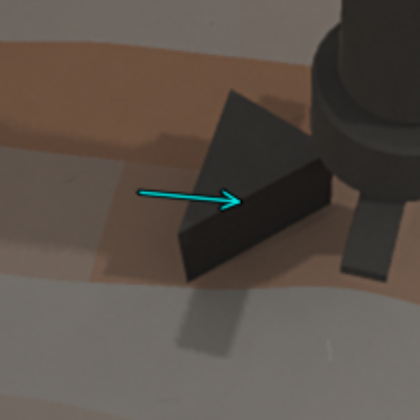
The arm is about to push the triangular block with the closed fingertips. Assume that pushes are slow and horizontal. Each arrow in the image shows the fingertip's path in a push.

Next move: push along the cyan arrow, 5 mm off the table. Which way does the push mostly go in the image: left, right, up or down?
right

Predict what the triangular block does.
It slides along with almost no turn.
